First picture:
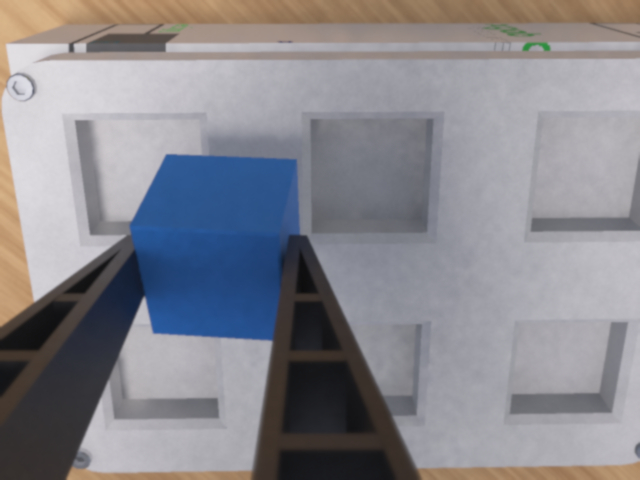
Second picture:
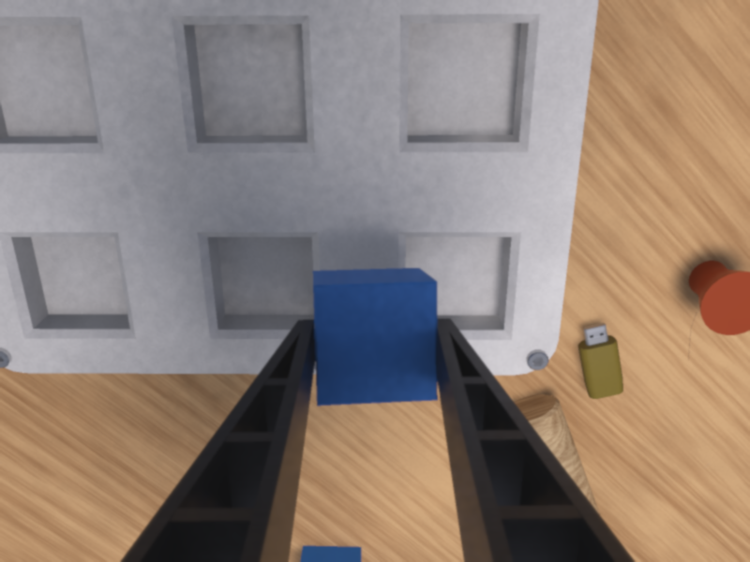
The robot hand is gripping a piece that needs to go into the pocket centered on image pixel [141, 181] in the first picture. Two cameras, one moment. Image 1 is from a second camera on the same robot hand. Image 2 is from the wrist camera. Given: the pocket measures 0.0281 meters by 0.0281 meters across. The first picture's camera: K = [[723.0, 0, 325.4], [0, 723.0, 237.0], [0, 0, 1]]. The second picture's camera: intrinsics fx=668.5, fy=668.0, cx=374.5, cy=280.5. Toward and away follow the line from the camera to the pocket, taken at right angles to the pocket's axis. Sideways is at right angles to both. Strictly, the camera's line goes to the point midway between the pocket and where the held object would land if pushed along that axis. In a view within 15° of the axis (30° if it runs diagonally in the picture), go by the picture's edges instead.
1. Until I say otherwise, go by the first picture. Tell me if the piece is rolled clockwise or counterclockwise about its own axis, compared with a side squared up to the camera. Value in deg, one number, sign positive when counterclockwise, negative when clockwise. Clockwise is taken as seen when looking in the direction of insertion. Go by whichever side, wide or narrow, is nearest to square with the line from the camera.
19

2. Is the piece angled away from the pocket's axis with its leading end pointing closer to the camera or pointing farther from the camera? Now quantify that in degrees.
17 degrees closer

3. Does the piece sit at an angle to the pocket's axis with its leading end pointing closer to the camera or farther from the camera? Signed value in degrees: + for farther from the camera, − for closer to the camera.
-17

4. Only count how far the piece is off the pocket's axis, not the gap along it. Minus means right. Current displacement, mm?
-21.0 mm

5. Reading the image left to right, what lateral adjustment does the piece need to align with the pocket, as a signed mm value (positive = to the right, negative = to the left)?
-21.0 mm

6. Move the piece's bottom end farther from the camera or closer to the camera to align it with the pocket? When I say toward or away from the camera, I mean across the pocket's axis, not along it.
Farther

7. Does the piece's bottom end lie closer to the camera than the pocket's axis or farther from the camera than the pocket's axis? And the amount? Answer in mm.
11.4 mm closer

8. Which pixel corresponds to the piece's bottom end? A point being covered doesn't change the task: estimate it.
(237, 209)

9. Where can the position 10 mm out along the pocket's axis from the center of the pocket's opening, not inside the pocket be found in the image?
(131, 195)

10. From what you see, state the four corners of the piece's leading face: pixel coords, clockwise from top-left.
(169, 154), (295, 159), (299, 259), (185, 253)

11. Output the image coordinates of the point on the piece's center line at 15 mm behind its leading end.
(222, 254)

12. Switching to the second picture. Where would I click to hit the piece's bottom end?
(367, 321)

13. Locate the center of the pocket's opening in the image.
(457, 287)

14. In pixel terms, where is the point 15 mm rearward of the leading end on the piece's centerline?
(372, 334)

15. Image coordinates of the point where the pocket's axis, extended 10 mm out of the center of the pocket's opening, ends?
(460, 303)

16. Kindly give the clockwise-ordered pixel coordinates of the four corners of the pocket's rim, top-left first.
(406, 239), (512, 239), (505, 333), (404, 333)

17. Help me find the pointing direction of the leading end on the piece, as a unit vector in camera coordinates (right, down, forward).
[-0.09, -0.14, 0.99]

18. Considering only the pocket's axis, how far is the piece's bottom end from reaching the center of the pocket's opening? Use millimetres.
19.6 mm

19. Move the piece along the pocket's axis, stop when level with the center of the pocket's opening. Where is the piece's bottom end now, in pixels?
(369, 288)

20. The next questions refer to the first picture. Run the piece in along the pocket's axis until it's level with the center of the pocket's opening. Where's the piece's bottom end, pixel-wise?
(244, 180)
